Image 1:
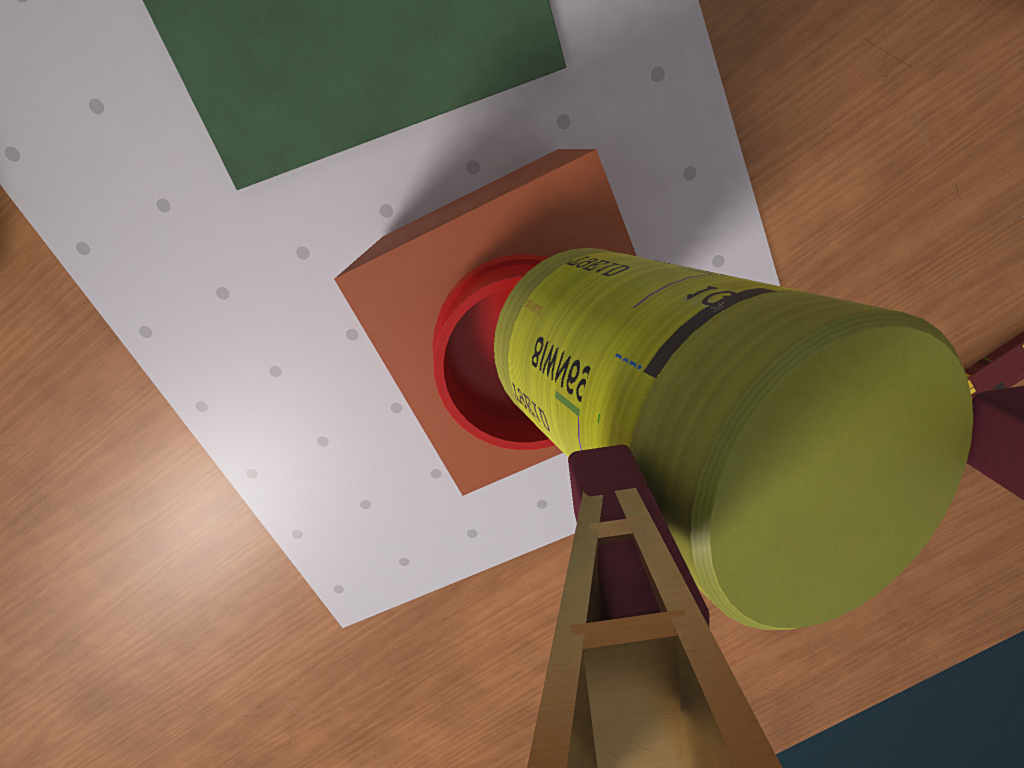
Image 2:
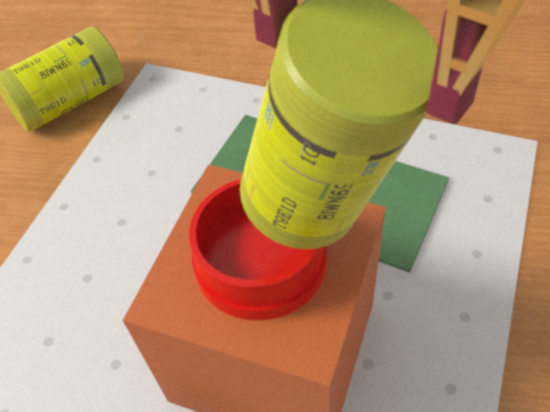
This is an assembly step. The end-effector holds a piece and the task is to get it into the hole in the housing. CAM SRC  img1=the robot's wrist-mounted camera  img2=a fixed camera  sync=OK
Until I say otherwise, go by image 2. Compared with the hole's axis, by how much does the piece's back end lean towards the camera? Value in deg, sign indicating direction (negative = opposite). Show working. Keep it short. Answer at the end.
Leading end at [299, 195]
50 mm back along its center line: [325, 137]
If it were straight, that would be at [295, 120]
The difference has a component of 15.8 px nearer to the camera
At about 1.76 px/mm, that's 15.8 / 1.76 = 9.0 mm
Its back end leans asin(9.0 / 50) = 10° that way, so its leading end points further from the camera
So: 10

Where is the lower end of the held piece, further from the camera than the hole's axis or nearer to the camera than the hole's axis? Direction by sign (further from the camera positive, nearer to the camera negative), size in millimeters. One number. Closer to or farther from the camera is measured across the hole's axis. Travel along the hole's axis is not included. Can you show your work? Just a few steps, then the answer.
Image 2: leading end at [299, 195], hole at [255, 227]
Image 1: leading end at [577, 339], hole at [527, 368]
Let g be the gap along the axis, d the offset away from image 2's camera, and s the offset to the right in image 2
s ≈ 23.0 mm
In image 2 it looks 12.1 mm out along the axis: 0.58 g + 0.81 d - 0.05 s = 12.1
In image 1 it looks -5.9 mm out along the axis: 0.36 g - 0.74 d - 0.58 s = -5.9
Solving: g = 22.0 mm, d = 0.6 mm
So: 0.6
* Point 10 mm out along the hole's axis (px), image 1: [529, 378]
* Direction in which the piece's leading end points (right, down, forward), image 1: [-0.33, -0.30, 0.89]
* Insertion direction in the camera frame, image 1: [-0.05, -0.38, 0.93]
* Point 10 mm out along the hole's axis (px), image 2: [253, 215]
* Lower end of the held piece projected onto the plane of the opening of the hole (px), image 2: [300, 222]
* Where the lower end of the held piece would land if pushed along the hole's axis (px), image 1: [568, 320]
